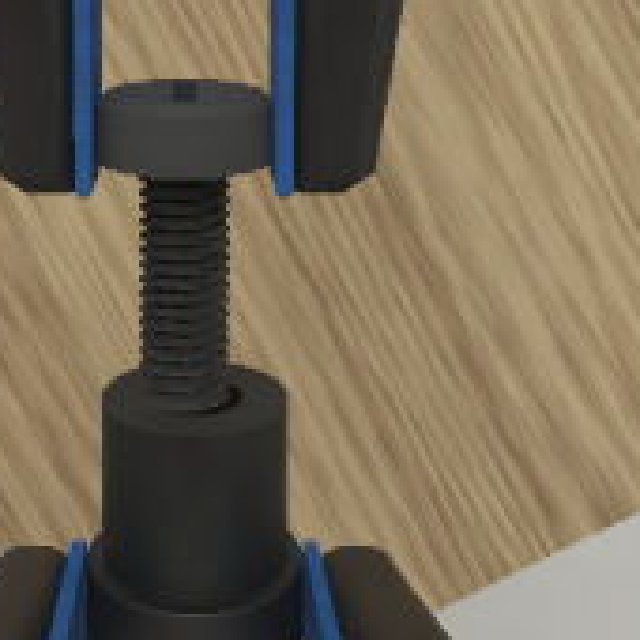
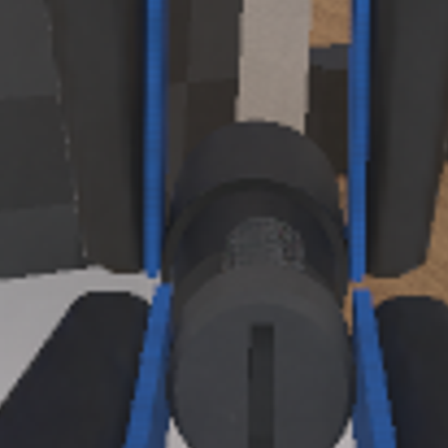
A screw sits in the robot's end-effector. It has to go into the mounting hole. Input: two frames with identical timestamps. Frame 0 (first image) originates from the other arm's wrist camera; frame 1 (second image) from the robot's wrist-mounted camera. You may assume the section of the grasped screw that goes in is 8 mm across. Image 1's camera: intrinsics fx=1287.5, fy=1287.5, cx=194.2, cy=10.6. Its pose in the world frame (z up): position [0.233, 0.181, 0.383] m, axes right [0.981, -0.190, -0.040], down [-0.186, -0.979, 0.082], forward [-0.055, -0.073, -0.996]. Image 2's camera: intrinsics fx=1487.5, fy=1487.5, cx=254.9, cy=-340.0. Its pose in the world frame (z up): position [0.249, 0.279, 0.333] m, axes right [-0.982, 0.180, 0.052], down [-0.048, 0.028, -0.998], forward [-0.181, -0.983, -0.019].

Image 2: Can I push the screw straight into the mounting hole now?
No. Move the screw 0.9 mm left and 9.5 mm away from the camera. Then guide it straight in.
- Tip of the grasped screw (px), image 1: (184, 395)
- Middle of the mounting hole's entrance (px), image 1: (194, 395)
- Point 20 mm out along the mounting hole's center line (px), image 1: (194, 190)
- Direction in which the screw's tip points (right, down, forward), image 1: [0.00, 0.99, 0.11]
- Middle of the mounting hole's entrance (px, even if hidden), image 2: (253, 335)
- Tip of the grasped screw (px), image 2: (263, 255)
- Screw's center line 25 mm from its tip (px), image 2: (261, 377)
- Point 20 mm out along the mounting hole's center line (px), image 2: (250, 439)
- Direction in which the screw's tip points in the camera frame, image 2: [0.01, 0.01, 1.00]
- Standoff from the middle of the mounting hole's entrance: 4.0 mm
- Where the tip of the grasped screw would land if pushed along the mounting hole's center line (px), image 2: (263, 239)
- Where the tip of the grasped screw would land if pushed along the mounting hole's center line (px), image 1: (184, 439)
